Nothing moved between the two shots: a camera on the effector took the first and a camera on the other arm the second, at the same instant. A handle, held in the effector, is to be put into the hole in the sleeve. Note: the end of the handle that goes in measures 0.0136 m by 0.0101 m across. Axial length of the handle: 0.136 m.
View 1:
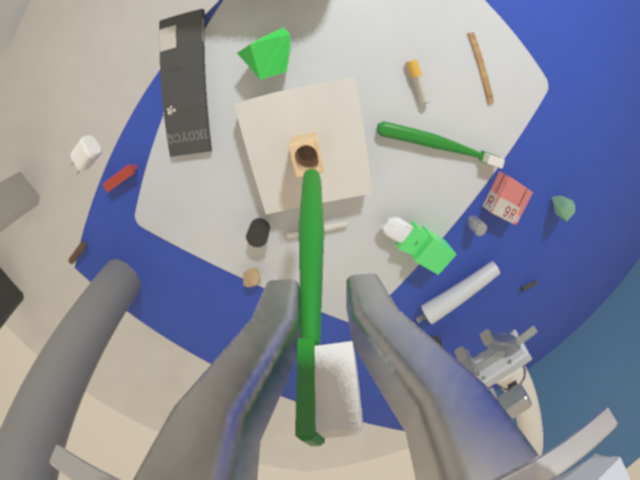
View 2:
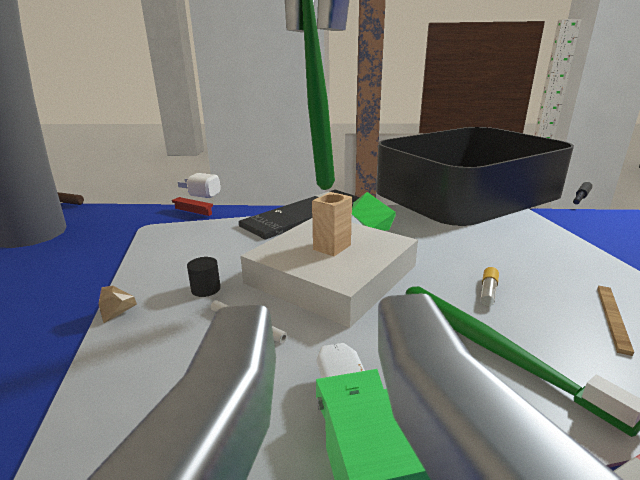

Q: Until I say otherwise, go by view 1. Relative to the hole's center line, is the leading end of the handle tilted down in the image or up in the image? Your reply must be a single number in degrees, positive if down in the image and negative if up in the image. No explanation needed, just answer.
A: -6
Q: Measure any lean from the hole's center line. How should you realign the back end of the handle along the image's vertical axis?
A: Tilt it up
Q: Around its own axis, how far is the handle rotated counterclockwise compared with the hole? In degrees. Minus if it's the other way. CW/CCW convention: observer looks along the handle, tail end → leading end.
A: 1
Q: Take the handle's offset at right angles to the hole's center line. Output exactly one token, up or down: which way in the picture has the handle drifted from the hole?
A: down
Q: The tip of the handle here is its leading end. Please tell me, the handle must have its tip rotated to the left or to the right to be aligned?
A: To the left.
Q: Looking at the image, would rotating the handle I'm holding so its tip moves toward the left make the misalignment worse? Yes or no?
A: No
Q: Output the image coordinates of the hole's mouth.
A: (306, 158)
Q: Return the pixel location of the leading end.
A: (312, 176)
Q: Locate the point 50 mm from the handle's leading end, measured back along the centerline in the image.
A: (311, 221)
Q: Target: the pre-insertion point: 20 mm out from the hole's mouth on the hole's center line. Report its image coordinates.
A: (306, 166)
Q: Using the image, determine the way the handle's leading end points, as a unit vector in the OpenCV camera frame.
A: [-0.02, -0.59, 0.80]
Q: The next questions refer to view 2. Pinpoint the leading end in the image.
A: (326, 187)
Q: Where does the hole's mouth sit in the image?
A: (332, 198)
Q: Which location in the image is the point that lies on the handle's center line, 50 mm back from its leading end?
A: (318, 110)
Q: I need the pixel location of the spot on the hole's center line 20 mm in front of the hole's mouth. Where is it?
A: (332, 170)
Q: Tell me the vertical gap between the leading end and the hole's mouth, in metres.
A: 0.0106 m
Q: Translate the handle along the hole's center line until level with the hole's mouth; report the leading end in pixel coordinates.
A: (326, 202)
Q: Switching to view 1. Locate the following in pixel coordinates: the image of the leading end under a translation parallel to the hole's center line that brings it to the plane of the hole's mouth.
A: (312, 172)
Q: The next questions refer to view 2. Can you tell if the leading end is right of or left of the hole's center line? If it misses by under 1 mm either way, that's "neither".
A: Left
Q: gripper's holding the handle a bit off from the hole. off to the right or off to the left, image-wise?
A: to the left
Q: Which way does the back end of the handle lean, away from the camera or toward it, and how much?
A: Toward the camera, 3 degrees.
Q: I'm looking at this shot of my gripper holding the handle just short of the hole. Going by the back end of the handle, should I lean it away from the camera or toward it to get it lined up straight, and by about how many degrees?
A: Away from the camera, 3°
